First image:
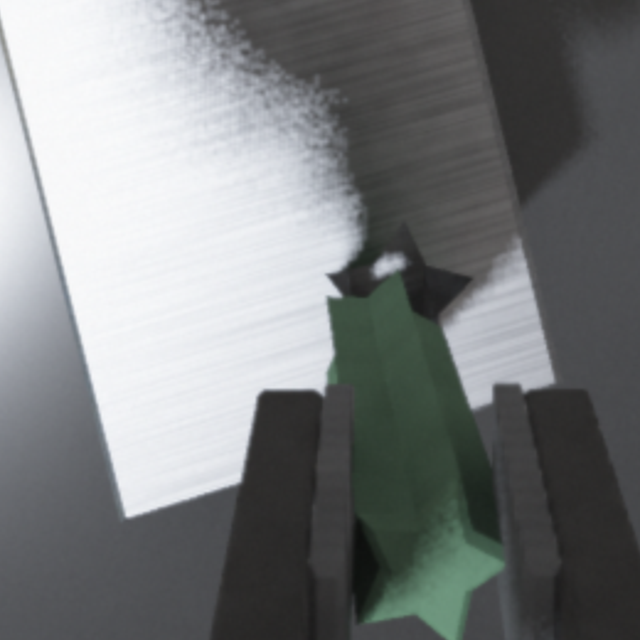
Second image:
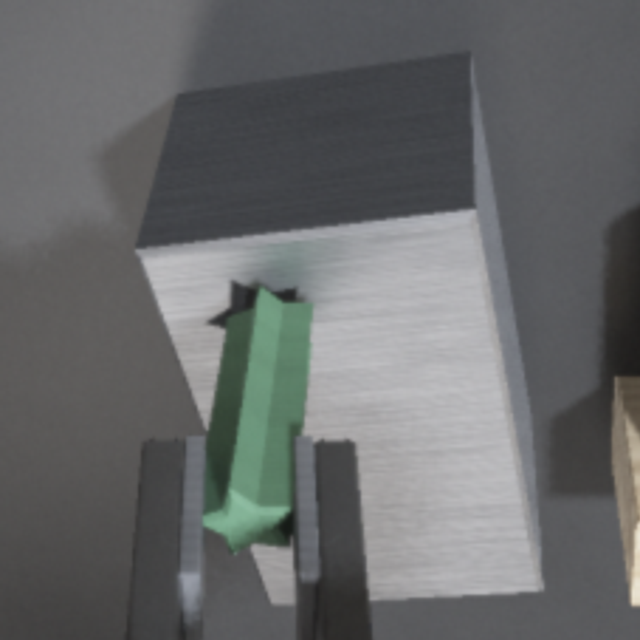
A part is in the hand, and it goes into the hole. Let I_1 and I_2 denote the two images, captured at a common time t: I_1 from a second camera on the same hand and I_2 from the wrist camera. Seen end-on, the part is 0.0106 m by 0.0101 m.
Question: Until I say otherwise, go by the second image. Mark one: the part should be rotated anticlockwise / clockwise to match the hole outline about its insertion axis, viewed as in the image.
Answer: anticlockwise
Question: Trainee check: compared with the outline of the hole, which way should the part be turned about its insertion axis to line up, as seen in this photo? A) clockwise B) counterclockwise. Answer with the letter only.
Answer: B
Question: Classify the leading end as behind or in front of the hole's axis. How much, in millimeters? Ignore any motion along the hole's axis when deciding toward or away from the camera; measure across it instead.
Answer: 1.8 mm in front
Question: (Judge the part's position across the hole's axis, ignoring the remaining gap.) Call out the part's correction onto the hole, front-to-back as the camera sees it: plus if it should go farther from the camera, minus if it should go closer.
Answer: +1.8 mm
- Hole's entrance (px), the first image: (398,300)
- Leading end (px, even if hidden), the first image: (377,328)
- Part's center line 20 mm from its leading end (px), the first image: (409,465)
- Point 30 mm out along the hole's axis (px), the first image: (459,519)
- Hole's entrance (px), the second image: (260,317)
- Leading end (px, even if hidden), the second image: (275,317)
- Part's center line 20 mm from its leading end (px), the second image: (257,447)
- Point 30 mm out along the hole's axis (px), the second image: (229,520)
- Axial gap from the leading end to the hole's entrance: 1.5 mm
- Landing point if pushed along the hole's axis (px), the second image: (276,308)
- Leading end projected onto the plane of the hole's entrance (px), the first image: (375,320)
